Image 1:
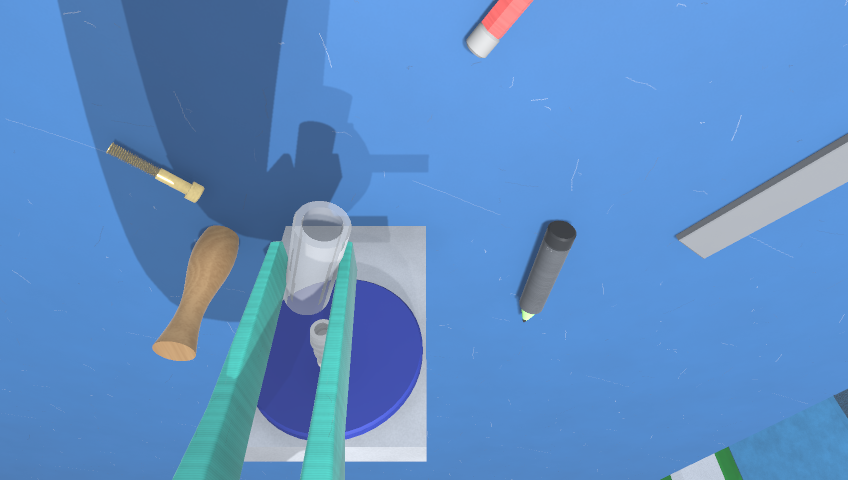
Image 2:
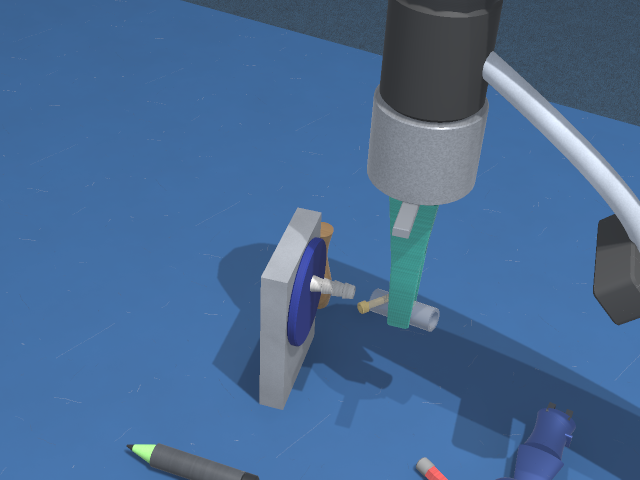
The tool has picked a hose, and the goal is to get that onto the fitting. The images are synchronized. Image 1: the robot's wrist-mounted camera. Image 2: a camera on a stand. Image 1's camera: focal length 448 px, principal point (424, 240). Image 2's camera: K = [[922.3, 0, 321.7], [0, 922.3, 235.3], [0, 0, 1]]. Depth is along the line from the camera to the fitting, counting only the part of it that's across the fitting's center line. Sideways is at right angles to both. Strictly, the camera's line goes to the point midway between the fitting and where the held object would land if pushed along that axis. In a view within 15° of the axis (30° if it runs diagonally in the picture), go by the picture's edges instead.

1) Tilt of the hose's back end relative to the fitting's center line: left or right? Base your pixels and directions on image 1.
Right

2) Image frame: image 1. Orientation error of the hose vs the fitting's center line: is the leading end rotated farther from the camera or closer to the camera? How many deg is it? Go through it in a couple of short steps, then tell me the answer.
Leading end at (306, 294)
30 mm back along its center line: (316, 250)
If it were straight, that would be at (287, 236)
The difference has a component of 18.2 px closer to the camera
At about 2.4 px/mm, that's 18.2 / 2.4 = 7.6 mm
Its back end leans asin(7.6 / 30) = 15° that way, so its leading end points farther from the camera
=> Farther, 15 degrees

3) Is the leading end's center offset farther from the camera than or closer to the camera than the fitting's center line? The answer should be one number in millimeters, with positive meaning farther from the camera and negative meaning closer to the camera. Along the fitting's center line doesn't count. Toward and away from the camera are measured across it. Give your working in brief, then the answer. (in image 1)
Image 1: leading end at (306, 294), fitting at (321, 329)
Image 2: leading end at (374, 299), fitting at (354, 292)
Let g be the gap along the axis, d the offset away from image 1's camera, and s the offset to the right in image 1
s ≈ -1.2 mm
In image 1 it looks 13.0 mm out along the axis: 0.55 g + 0.83 d + 0.01 s = 13.0
In image 2 it looks 14.4 mm out along the axis: 0.99 g + 0.13 d - 0.06 s = 14.4
Solving: g = 13.6 mm, d = 6.7 mm
=> 6.7
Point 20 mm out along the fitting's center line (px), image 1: (311, 297)
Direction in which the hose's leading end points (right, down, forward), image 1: [-0.30, 0.53, 0.79]
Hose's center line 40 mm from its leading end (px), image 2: (428, 318)
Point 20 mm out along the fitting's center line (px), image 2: (383, 299)
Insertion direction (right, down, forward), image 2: [-0.96, -0.21, 0.19]
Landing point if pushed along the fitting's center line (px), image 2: (354, 295)
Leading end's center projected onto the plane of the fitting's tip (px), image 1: (313, 316)

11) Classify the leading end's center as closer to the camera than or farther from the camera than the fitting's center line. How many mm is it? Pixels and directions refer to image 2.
Farther, 6.4 mm

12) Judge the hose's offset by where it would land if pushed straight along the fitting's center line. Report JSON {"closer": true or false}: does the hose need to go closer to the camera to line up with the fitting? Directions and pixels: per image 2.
{"closer": true}
